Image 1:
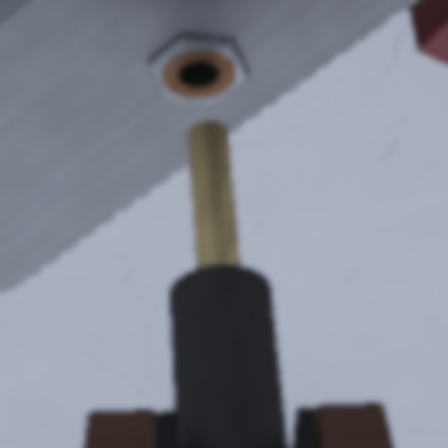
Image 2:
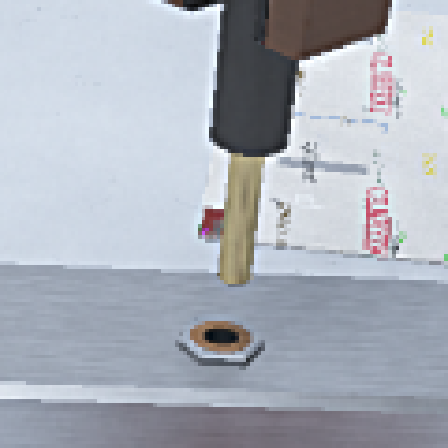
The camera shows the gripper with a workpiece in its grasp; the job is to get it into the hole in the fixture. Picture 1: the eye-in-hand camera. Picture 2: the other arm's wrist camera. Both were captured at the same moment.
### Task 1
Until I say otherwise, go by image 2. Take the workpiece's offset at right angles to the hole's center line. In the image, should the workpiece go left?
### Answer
Yes

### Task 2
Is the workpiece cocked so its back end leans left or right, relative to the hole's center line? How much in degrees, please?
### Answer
Right, 0.4°
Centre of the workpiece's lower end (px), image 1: (207, 128)
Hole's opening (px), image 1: (198, 74)
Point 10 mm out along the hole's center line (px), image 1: (203, 155)
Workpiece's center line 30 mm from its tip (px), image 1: (230, 422)
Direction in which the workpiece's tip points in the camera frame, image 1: [-0.05, -0.65, 0.76]
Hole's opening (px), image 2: (220, 336)
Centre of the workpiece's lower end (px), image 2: (233, 280)
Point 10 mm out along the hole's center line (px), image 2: (228, 261)
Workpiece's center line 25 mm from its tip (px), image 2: (255, 80)
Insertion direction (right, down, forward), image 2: [-0.08, 0.82, 0.57]
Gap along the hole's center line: 7.5 mm
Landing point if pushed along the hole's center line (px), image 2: (228, 336)
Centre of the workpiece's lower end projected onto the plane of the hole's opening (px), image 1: (203, 69)
